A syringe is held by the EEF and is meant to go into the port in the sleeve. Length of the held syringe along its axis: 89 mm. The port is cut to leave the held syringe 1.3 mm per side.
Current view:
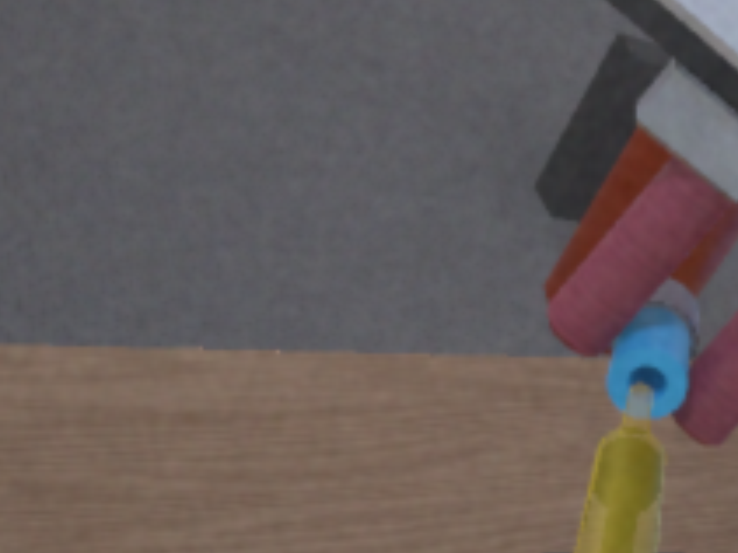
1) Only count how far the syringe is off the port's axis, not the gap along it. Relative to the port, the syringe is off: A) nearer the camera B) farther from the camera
A
